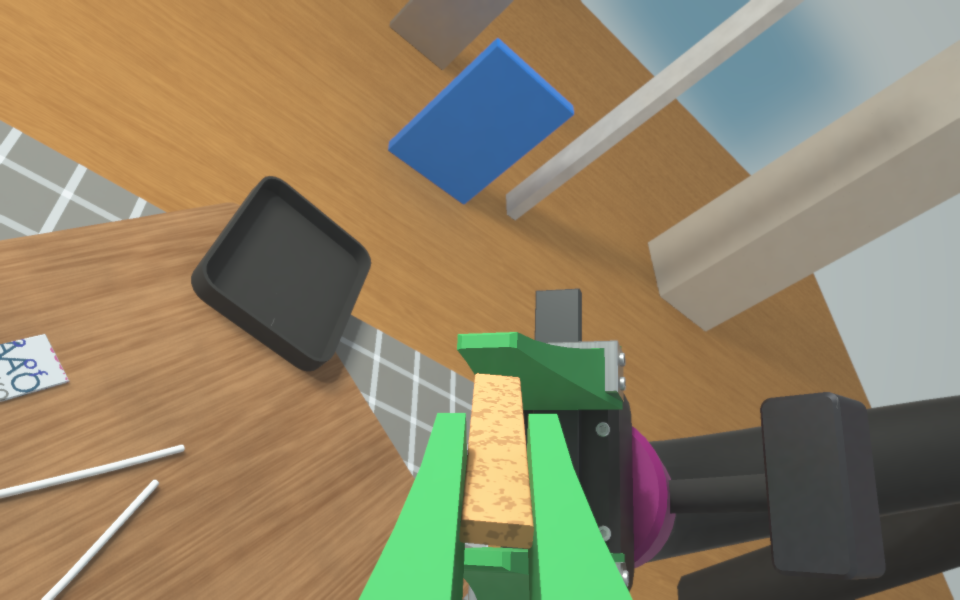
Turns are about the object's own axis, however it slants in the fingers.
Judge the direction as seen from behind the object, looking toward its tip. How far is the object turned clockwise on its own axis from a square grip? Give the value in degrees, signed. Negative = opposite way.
5
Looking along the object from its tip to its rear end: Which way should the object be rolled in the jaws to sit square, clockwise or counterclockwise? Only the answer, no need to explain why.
clockwise
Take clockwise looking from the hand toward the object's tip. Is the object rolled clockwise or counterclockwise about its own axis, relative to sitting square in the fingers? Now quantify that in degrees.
clockwise, 5°
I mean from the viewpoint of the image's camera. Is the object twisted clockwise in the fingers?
yes
